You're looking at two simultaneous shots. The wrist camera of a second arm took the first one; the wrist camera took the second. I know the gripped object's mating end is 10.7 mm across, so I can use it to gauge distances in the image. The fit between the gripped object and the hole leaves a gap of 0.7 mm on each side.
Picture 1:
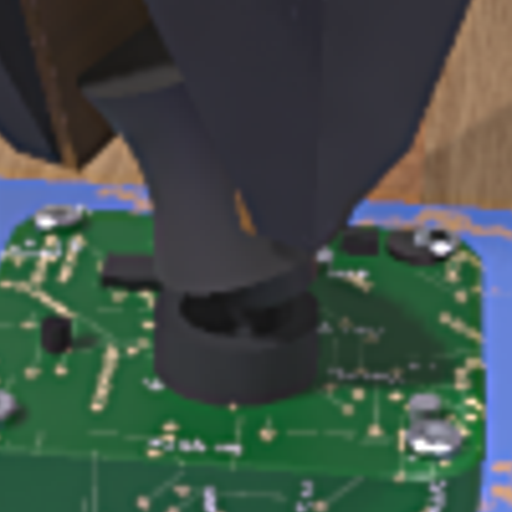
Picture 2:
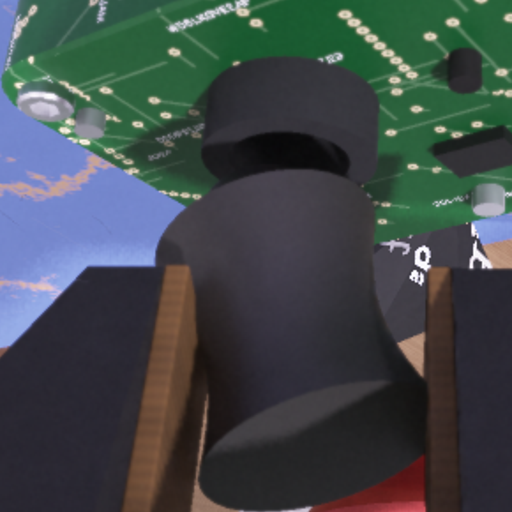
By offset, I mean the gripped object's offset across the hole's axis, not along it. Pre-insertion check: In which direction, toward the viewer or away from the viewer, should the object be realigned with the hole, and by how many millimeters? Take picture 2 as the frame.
Toward the viewer, 2 mm

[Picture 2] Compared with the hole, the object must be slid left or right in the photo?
Right

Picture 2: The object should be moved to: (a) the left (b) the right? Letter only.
b

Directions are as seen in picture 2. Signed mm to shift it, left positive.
-3 mm

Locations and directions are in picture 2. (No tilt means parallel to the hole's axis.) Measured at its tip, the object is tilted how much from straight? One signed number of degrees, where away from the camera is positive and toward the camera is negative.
+13°

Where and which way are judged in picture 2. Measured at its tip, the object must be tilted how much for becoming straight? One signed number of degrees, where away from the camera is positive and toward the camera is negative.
-13°

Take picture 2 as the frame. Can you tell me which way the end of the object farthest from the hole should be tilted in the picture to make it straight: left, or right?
Left

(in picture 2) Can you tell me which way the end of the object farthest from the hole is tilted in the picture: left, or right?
Right

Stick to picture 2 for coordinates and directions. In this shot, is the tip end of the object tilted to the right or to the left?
It's tilted to the left.
